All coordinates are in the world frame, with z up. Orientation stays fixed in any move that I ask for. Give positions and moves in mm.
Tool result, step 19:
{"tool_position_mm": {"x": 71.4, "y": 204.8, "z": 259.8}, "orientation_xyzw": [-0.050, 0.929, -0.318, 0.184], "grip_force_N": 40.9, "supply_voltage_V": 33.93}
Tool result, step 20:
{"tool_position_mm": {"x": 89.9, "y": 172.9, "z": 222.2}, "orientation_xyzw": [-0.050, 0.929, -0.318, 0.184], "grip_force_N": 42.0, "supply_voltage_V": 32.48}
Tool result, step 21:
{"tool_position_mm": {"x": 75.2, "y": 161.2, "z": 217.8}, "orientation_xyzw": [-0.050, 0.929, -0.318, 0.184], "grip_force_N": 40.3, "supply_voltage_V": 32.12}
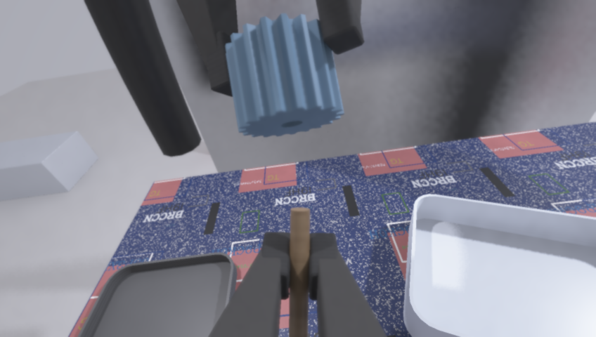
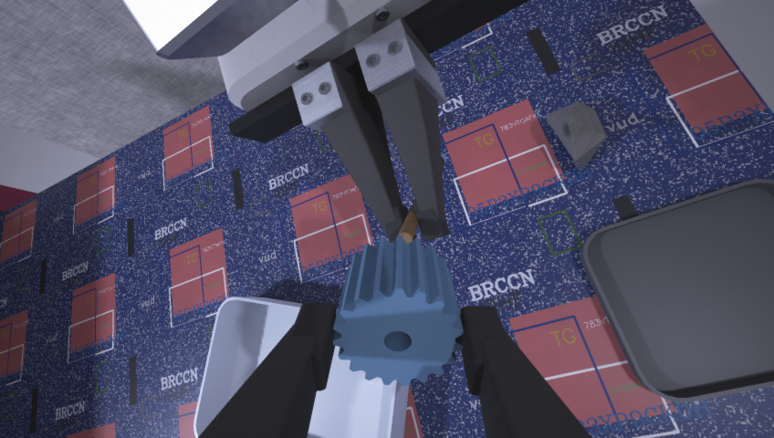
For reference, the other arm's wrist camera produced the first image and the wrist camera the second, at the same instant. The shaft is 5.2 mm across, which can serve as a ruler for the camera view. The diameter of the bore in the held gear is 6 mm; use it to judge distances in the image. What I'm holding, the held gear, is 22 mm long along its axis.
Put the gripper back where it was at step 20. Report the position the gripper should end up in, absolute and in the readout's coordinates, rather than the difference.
{"x": 89.9, "y": 172.9, "z": 222.2}
